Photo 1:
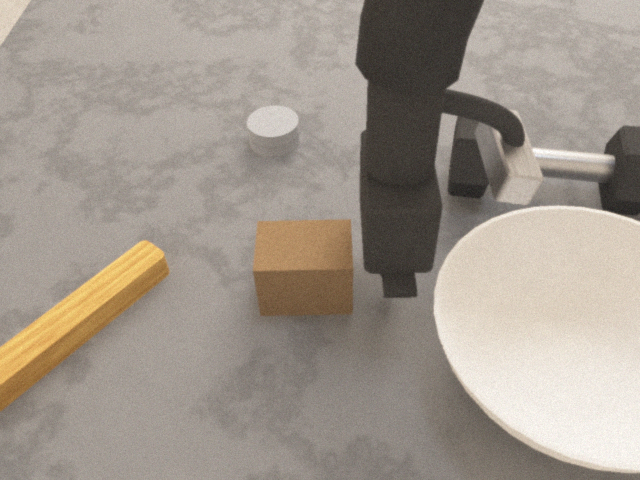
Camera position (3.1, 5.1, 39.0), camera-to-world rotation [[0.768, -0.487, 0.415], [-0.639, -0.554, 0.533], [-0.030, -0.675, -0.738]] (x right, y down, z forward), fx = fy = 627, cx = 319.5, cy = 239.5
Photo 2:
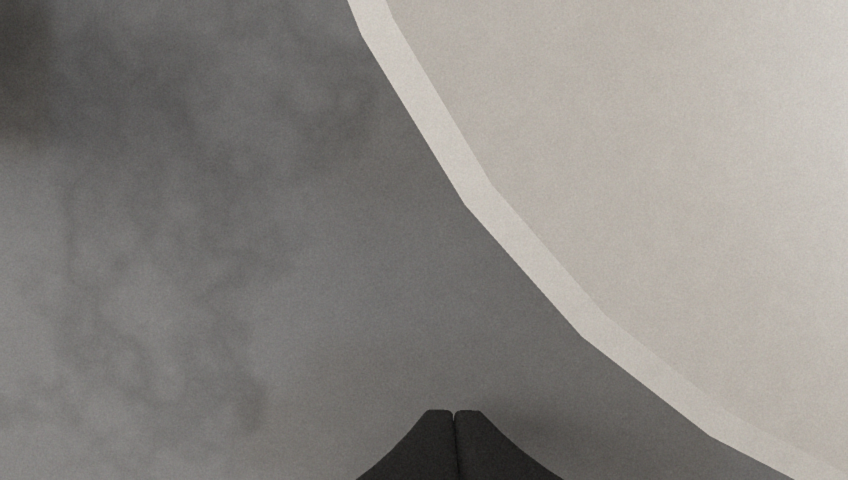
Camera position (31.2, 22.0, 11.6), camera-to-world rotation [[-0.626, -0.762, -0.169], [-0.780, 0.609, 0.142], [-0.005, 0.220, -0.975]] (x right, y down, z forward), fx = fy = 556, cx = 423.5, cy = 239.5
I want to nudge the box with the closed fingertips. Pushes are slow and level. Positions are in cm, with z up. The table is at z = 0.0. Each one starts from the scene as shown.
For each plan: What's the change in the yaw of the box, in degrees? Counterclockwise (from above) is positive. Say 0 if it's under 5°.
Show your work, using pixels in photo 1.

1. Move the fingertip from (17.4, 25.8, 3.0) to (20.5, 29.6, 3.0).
Center of mass: (305, 268)
Path: (302, 324) to (303, 270)
Looking along the push, its line passes 0.1 cm left of the center of mass.
That leaves almost no lever to turn it.
Answer: 0

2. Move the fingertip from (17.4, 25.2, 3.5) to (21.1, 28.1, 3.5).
Center of mass: (305, 268)
Path: (307, 325) to (322, 273)
Looking along the push, its line passes 1.5 cm right of the center of mass.
Pushing on the right turns it counterclockwise.
Answer: 20

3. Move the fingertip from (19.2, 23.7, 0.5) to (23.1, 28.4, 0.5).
Center of mass: (305, 268)
Path: (342, 349) to (340, 282)
Looking along the push, its line passes 2.6 cm right of the center of mass.
Pushing on the right turns it counterclockwise.
Answer: 59
